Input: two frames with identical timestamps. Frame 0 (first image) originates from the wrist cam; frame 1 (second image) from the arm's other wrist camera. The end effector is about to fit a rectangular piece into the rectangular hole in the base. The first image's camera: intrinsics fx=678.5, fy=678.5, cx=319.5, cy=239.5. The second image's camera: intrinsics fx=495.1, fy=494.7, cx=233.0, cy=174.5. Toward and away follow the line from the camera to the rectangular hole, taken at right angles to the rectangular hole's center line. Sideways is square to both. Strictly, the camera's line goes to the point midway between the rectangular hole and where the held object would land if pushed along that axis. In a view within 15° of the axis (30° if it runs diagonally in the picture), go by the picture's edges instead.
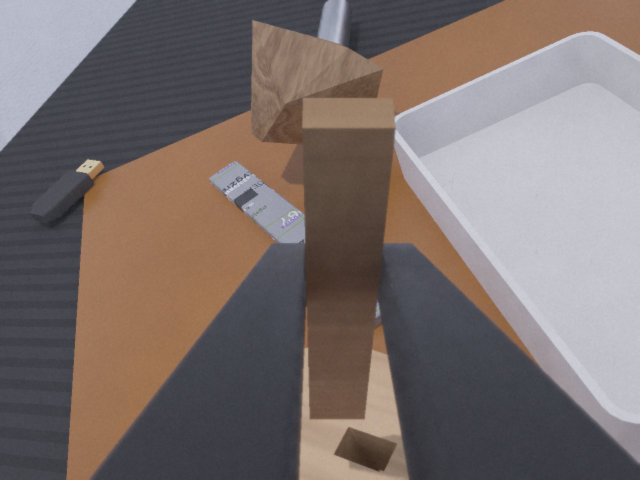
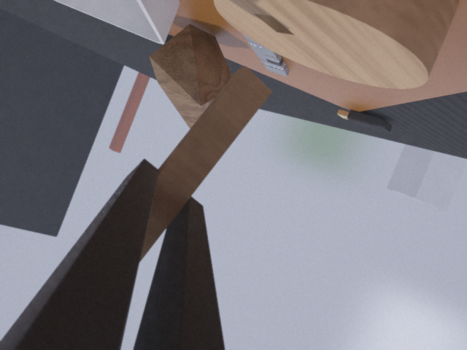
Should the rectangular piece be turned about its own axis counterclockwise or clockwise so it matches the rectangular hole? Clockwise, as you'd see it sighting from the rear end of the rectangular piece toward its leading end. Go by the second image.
clockwise
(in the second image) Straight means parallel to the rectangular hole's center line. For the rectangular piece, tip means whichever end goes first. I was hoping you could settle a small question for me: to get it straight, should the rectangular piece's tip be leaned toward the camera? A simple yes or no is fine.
Yes
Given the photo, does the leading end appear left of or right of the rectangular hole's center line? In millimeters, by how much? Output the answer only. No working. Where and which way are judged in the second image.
right, 1 mm
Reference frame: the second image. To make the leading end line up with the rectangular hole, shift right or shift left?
left
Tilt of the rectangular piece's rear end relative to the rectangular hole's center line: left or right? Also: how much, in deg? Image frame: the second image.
left, 15.5°
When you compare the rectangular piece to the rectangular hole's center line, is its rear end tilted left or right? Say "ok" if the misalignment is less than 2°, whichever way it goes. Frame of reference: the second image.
left
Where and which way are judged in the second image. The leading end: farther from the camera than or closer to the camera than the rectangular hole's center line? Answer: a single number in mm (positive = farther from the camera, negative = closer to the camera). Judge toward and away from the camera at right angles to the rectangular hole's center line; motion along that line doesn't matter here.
1
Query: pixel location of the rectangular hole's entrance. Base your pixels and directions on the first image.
(365, 449)
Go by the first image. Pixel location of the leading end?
(336, 406)
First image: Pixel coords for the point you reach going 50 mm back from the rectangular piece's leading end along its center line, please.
(341, 279)
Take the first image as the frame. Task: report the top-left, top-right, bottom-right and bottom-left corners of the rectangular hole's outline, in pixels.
(348, 426), (397, 443), (383, 473), (333, 454)
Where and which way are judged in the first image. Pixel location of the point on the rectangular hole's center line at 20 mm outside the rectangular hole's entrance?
(342, 407)
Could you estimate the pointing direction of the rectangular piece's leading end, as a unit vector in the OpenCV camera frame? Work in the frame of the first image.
[0.00, 0.66, 0.75]
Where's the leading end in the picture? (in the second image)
(255, 79)
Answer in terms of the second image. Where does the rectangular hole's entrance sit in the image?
(274, 24)
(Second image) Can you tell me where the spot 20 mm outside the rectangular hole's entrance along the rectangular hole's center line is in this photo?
(252, 77)
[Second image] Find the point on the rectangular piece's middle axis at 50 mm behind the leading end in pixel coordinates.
(168, 190)
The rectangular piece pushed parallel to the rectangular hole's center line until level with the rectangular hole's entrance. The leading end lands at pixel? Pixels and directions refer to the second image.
(277, 26)
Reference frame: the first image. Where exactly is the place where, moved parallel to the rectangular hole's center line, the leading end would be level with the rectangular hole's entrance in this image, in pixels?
(360, 448)
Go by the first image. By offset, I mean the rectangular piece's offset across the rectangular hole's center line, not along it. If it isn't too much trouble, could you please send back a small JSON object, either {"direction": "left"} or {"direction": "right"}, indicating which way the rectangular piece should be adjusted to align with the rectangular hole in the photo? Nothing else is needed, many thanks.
{"direction": "right"}
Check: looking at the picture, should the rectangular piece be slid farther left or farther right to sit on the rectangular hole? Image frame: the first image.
Farther right
